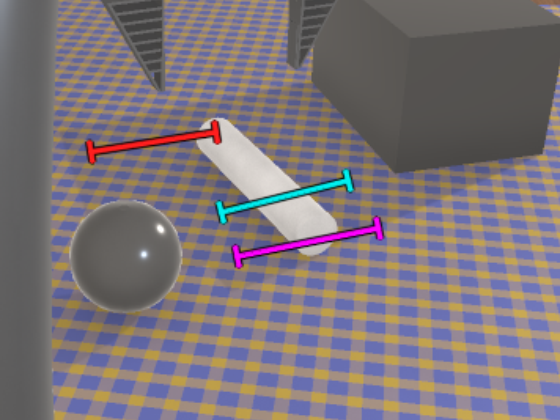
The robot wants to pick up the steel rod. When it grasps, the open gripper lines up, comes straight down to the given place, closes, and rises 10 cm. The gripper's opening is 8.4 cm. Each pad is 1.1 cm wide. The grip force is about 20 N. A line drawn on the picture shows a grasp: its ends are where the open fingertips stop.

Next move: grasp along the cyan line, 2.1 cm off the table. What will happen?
It slips out of the fingers as they lift.
